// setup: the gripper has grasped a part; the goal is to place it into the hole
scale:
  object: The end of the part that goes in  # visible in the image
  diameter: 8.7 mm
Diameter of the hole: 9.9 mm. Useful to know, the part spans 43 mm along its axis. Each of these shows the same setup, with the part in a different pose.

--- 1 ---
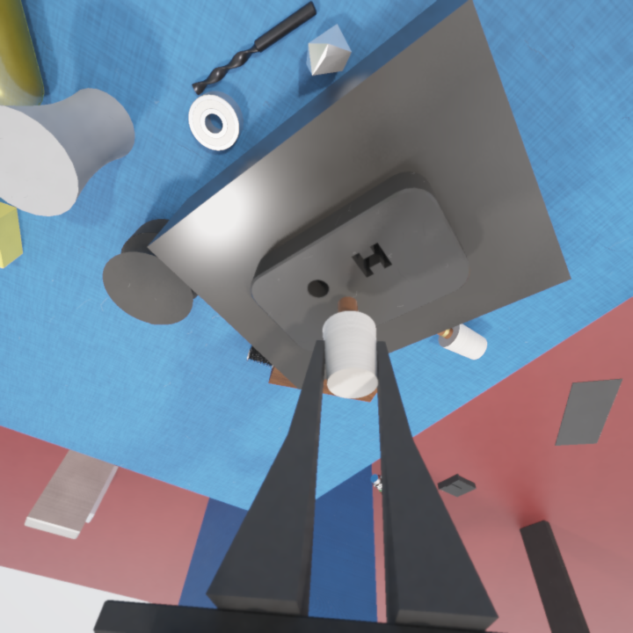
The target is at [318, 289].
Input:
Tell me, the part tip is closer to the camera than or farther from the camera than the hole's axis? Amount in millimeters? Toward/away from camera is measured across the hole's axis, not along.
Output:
Farther, 0.4 mm
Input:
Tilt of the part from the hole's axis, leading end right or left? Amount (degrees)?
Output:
Left, 4°
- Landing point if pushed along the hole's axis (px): [347, 292]

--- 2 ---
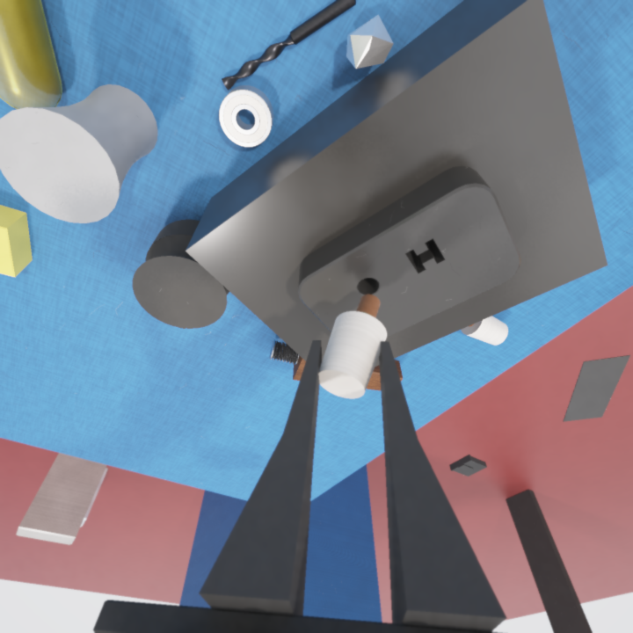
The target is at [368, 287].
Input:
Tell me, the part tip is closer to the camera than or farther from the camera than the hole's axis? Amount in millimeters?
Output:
Closer, 1.4 mm
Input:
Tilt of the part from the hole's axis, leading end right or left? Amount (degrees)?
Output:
Right, 21°
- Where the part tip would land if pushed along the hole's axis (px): [368, 284]
